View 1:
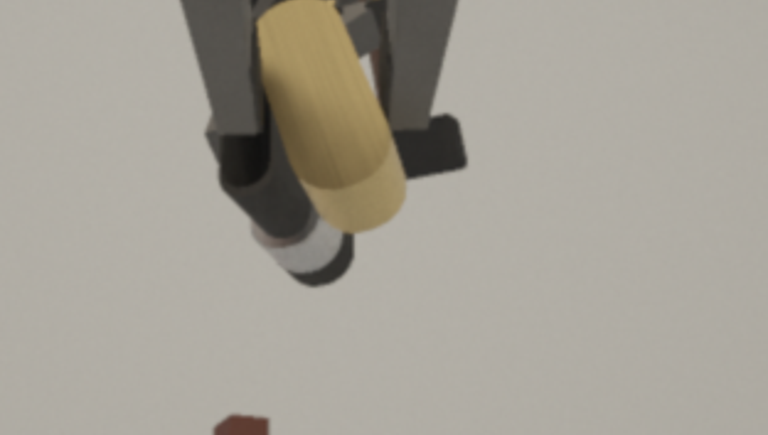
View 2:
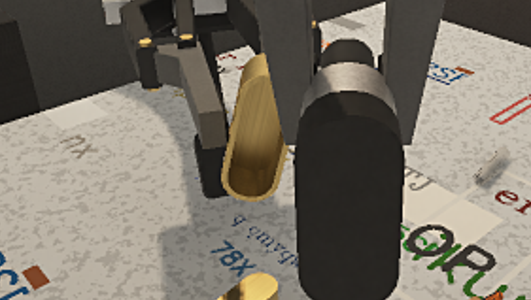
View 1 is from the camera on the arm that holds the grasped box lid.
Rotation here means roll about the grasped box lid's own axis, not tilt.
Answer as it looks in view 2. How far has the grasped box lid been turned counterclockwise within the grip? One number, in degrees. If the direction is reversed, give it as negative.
-16
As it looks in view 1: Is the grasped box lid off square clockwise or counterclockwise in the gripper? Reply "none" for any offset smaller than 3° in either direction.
counterclockwise
